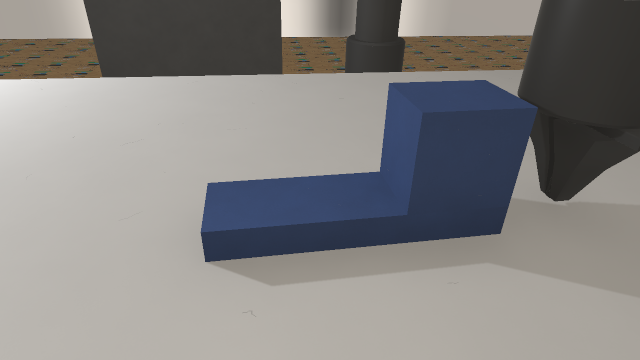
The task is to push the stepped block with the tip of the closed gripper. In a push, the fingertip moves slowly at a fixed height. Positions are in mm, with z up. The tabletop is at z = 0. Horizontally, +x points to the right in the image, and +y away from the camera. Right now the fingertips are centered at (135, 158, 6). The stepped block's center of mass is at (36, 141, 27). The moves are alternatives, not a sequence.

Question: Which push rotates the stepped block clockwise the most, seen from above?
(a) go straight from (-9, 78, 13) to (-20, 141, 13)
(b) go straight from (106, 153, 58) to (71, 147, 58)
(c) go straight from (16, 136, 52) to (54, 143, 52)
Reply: (a)

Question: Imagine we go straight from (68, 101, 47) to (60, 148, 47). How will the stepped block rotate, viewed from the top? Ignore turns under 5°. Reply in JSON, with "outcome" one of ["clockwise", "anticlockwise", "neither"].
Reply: {"outcome": "anticlockwise"}

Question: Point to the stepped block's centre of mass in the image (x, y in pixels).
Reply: (400, 175)

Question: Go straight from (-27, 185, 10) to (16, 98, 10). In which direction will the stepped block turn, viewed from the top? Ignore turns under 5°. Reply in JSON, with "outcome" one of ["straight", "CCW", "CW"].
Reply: {"outcome": "CCW"}

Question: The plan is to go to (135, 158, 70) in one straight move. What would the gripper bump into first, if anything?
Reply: Nothing

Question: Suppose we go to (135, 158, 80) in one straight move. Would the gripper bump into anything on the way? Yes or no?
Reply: No

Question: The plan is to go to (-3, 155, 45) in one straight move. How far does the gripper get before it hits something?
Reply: About 15 mm
